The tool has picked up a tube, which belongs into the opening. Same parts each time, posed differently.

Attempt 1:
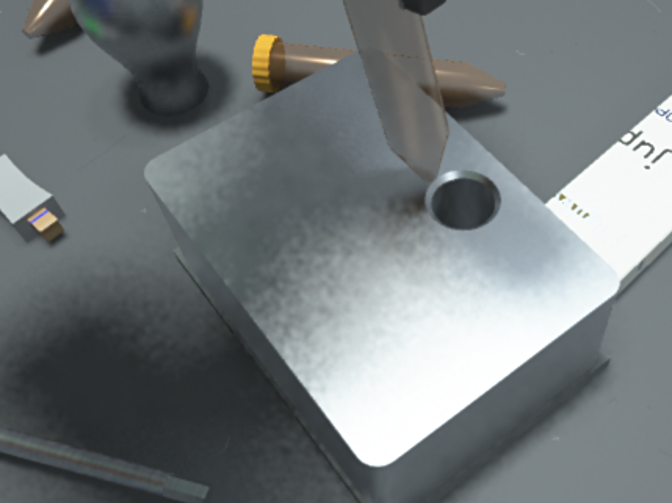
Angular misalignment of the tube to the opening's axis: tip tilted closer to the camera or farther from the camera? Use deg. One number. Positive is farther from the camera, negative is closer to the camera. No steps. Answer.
-9
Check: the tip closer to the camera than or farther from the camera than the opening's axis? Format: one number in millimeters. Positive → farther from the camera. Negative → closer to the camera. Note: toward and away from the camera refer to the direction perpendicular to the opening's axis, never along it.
4.0
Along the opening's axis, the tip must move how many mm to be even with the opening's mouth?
3.8 mm

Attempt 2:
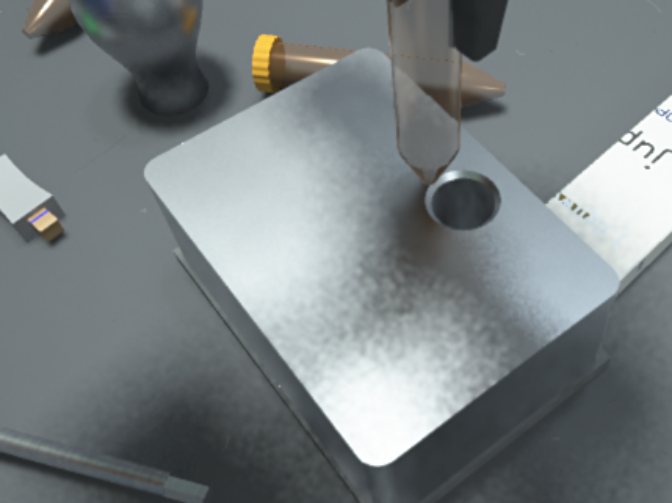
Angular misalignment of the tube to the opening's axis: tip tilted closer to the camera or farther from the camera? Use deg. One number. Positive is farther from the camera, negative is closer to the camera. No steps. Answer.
1
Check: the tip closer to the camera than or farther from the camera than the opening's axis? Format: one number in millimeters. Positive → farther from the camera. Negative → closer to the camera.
5.4
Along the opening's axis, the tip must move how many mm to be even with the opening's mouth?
1.2 mm

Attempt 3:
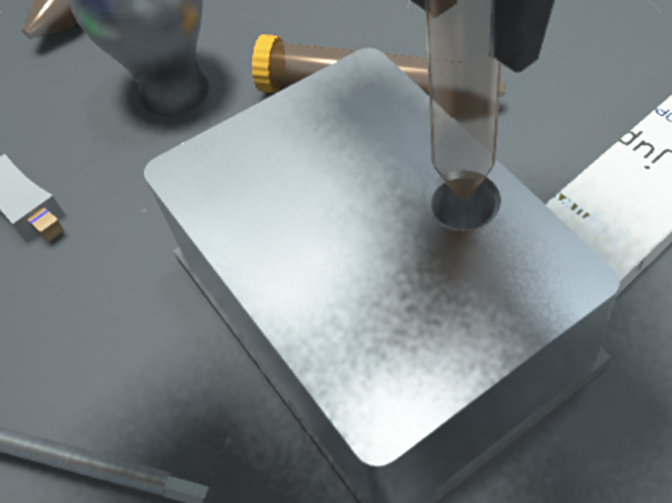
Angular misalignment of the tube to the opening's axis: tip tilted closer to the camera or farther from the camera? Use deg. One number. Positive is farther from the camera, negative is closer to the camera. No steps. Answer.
0
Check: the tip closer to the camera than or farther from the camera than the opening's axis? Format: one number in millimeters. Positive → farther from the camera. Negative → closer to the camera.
0.0
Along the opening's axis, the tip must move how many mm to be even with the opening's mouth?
2.6 mm

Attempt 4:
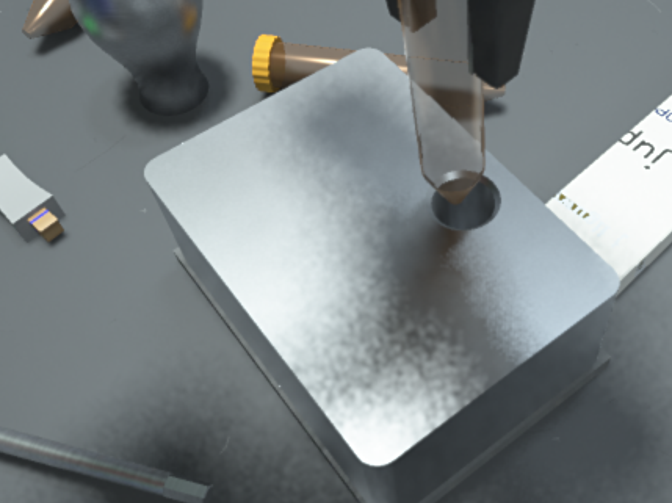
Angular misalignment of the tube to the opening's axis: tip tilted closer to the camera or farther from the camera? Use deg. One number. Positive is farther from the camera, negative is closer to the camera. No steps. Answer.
3
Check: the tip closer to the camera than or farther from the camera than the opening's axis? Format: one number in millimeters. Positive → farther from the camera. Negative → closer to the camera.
-1.8
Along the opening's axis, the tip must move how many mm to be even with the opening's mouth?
2.9 mm

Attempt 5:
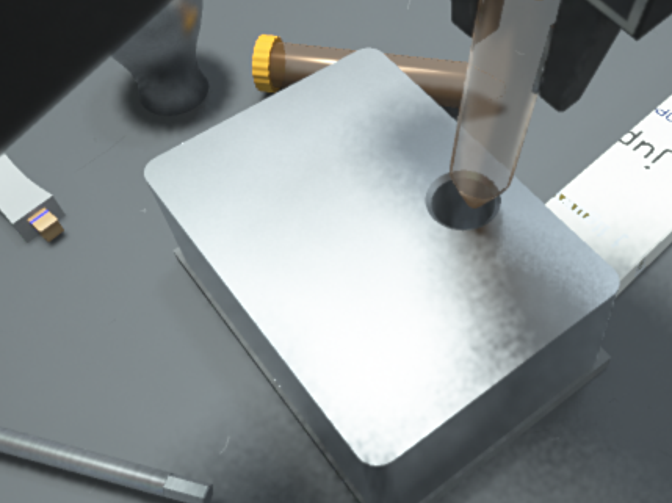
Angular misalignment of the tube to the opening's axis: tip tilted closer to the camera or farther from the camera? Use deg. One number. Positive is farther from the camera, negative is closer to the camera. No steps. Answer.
5
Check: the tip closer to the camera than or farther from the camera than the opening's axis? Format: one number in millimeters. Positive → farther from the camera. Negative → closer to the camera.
-1.5
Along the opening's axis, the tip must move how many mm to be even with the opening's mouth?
1.3 mm

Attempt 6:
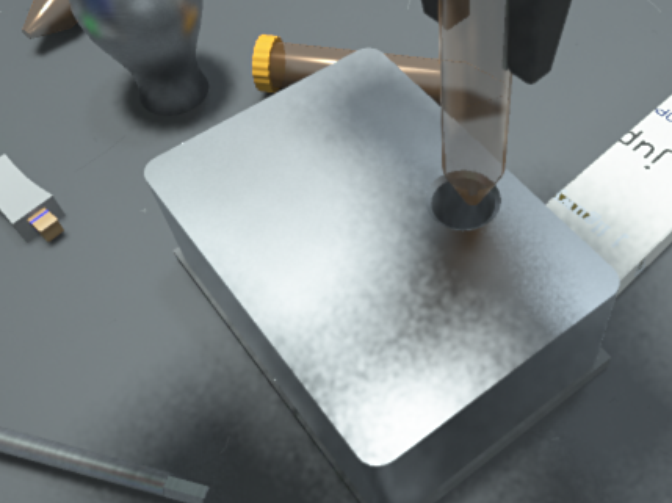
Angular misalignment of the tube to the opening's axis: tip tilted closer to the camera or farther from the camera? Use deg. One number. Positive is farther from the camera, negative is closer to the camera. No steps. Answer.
0
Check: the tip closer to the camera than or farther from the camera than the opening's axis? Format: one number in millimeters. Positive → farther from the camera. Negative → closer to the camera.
0.0
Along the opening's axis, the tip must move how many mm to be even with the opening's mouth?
0.2 mm
